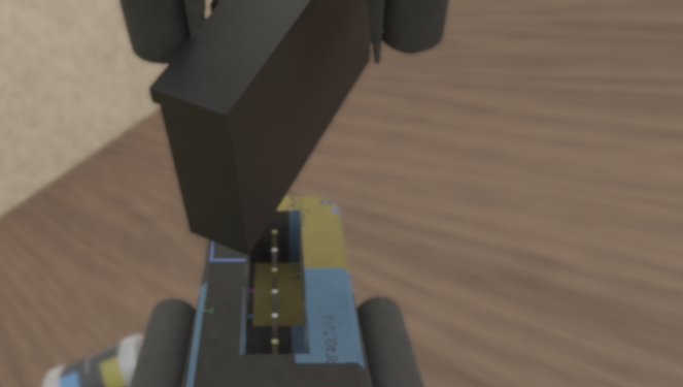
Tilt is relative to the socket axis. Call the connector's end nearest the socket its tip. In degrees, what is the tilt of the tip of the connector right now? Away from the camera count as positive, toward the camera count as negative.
+25.4°

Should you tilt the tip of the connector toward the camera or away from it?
toward

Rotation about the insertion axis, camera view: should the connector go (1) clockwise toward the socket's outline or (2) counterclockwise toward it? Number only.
2

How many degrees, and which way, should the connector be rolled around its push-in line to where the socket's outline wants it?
27.8° counterclockwise.

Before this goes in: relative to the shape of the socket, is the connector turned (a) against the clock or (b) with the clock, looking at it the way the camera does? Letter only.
b

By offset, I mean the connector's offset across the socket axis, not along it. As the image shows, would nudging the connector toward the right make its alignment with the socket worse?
Yes

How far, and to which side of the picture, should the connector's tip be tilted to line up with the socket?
2.3° to the left

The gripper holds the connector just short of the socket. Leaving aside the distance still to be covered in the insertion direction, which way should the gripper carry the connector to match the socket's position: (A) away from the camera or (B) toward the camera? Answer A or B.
B

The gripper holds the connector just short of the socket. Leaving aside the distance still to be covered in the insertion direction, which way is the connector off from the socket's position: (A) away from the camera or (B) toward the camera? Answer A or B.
A

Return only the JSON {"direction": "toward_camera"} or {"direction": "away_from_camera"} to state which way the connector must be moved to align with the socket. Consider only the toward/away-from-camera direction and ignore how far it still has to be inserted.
{"direction": "toward_camera"}
